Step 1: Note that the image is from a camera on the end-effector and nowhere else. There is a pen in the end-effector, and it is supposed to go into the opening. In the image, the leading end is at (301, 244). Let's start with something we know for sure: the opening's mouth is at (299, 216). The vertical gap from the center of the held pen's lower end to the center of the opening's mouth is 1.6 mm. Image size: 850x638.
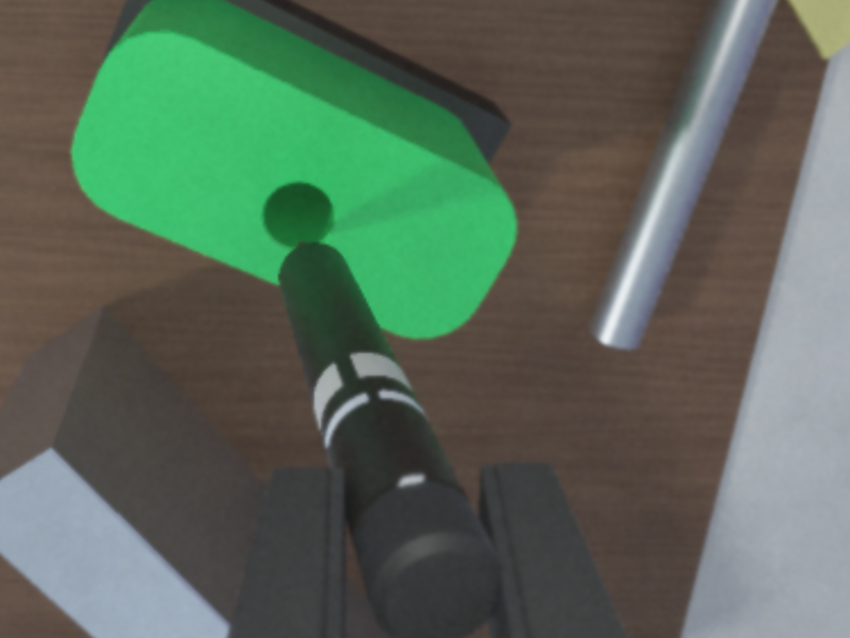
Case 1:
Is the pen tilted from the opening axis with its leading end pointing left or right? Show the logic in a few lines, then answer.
Leading end at (301, 244)
50 mm back along its center line: (349, 365)
If it were straight, that would be at (309, 403)
The difference has a component of 41.6 px right
At about 8.26 px/mm, that's 41.6 / 8.26 = 5.0 mm
Its back end leans asin(5.0 / 50) = 6° that way, so its leading end points left
=> Left
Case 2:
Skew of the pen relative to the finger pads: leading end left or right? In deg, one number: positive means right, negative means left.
-10
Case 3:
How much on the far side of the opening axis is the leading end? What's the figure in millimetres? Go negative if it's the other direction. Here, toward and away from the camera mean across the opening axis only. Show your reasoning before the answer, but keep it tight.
Leading end at (301, 244), opening at (299, 216)
Gap along the axis ≈ 1.6 mm
Pushed straight in, it lands at (301, 240)
Its miss has a component of 23.8 px away from the camera
Scale that way ≈ 5.52 px/mm
Offset = 23.8 / 5.52 = 4.3 mm
=> 4.3
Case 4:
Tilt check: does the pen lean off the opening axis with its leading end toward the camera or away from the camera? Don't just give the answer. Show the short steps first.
If it were straight, the pen would be seen about 23° from end-on
It's seen about 18° from end-on
Its back end leans 23 - 18 = 5° toward the camera, so its leading end points away from the camera
=> Away
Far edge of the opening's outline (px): (300, 249)
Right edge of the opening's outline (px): (334, 215)
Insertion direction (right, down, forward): [-0.07, -0.44, 0.89]
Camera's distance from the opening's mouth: 16.2 cm
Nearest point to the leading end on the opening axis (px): (299, 220)
